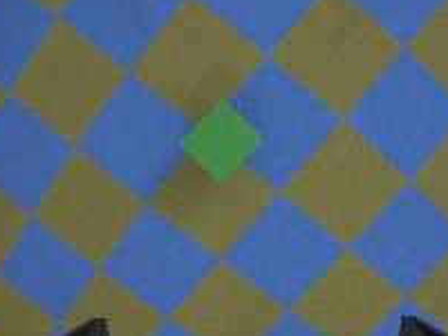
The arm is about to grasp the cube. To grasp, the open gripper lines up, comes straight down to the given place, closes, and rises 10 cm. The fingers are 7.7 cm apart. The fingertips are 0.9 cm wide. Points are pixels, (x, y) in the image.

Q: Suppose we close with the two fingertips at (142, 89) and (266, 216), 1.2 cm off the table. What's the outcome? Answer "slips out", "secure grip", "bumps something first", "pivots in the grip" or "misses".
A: secure grip
